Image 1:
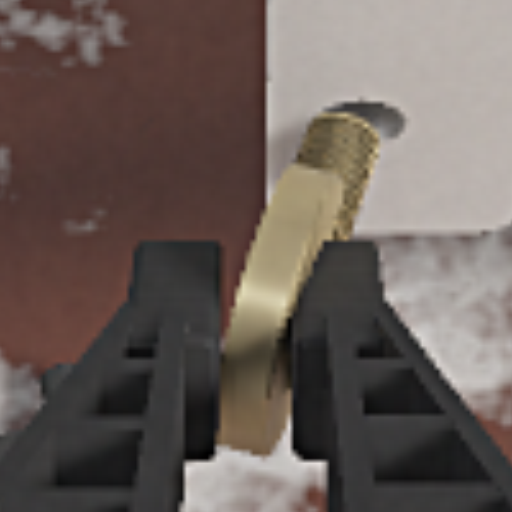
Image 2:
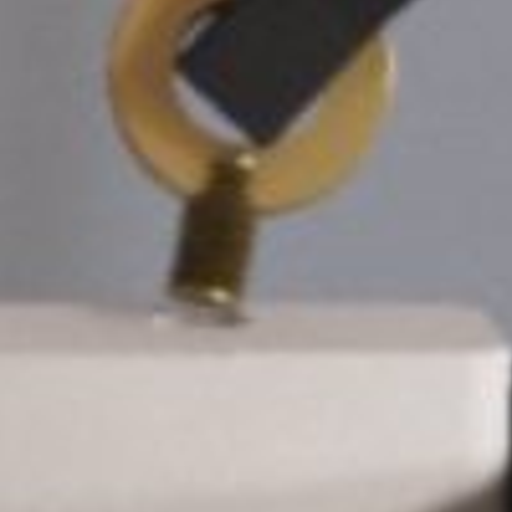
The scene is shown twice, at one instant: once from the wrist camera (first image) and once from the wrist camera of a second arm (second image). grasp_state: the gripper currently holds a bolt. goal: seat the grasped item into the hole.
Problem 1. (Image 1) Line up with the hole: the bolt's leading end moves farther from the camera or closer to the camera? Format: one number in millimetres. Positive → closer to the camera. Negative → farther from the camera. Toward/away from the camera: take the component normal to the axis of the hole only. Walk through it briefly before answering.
Image 1: tip at (344, 136), hole at (360, 123)
Image 2: tip at (203, 301), hole at (203, 319)
Let g be the gap along the axis, d the offset away from image 1's camera, and s the offset to the right in image 1
s ≈ -1.2 mm
In image 1 it looks 0.9 mm out along the axis: 0.88 g + 0.48 d = 0.9
In image 2 it looks 0.0 mm across the axis (right is positive): -1.0 d + 0.05 s = 0.0
Solving: g = 1.1 mm, d = -0.1 mm
Answer: -0.1
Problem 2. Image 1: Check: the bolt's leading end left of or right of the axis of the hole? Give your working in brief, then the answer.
Tip at (344, 136), hole at (360, 123)
Gap along the axis ≈ 1.1 mm
Pushed straight in, it lands at (344, 123)
Its miss has a component of 15.7 px left
Scale that way ≈ 13.05 px/mm
Offset = 15.7 / 13.05 = 1.2 mm
Answer: Left
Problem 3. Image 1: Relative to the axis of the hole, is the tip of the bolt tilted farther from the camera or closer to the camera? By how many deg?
13° farther
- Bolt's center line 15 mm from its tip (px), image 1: (289, 289)
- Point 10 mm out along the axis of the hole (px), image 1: (362, 241)
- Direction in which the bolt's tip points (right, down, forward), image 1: [0.22, -0.70, 0.68]
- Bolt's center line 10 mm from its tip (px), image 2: (231, 166)
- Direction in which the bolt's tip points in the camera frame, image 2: [-0.18, 0.96, -0.20]
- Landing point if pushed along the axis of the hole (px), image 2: (203, 316)
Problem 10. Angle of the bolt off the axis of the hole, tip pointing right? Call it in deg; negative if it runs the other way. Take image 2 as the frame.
-11
